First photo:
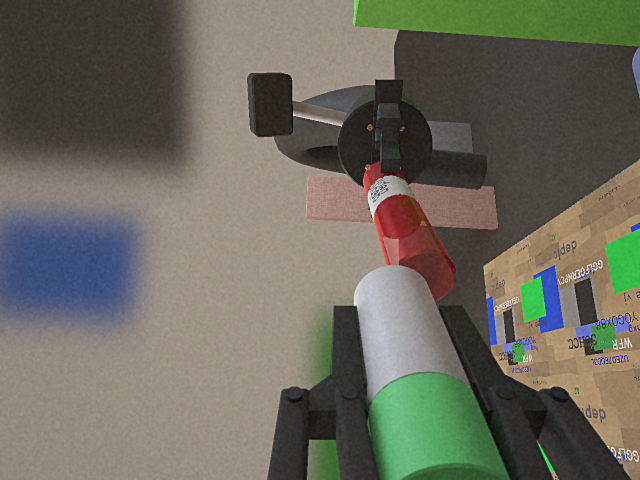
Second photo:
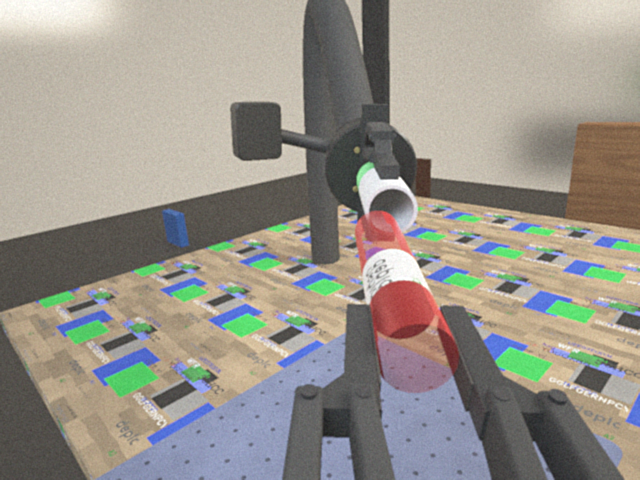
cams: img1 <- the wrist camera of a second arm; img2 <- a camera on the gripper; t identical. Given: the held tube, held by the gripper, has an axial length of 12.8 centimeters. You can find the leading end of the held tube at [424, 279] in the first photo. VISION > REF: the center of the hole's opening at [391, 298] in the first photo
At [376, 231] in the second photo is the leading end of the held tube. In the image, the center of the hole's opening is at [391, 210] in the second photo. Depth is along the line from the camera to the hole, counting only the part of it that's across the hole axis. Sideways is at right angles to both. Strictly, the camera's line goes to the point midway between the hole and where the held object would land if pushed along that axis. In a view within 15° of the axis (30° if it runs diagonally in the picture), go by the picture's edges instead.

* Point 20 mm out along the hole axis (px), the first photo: [385, 273]
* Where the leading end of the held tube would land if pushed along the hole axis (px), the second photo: [376, 230]
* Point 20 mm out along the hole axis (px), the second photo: [396, 220]
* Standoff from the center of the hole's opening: 1.4 mm
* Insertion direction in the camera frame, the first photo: [0.00, 0.43, -0.90]
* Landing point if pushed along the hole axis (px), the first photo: [424, 281]
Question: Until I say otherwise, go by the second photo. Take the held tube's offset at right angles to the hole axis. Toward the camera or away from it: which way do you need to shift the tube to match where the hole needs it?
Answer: Toward
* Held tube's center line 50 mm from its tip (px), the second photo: [387, 263]
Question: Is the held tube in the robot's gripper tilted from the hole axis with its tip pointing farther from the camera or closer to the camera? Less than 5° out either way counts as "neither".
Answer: neither
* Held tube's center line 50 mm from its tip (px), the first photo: [402, 228]
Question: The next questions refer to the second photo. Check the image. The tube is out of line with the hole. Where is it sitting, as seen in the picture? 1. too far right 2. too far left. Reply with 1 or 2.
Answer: 2
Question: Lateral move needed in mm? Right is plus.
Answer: 12.6 mm
